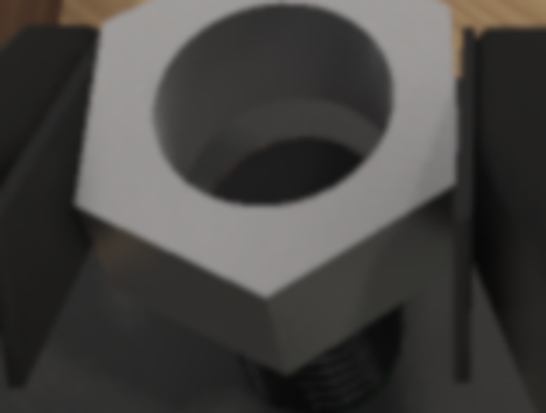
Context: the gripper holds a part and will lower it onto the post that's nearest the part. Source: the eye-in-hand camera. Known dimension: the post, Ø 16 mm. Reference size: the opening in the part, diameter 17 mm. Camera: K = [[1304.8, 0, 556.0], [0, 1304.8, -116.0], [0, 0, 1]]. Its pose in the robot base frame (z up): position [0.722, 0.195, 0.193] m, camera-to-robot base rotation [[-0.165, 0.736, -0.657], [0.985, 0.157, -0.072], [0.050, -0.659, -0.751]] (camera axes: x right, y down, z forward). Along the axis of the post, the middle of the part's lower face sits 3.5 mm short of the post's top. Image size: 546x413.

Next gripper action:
It's lined up and straight, so slide it straight on.
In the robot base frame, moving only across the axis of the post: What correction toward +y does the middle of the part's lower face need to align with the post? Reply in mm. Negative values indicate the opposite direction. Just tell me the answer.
0.1
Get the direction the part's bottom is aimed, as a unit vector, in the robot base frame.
[0.00, -0.01, -1.00]
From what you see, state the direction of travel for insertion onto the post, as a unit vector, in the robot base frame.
[0.00, 0.00, -1.00]
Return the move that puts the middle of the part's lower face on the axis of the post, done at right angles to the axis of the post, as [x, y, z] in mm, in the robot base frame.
[0.4, 0.1, 0.0]
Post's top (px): (297, 215)
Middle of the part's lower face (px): (292, 190)
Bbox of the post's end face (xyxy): [206, 137, 386, 301]
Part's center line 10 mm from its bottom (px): (280, 125)
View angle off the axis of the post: 28.0°
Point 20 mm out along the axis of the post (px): (268, 80)
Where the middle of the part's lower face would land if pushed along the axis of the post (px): (297, 211)
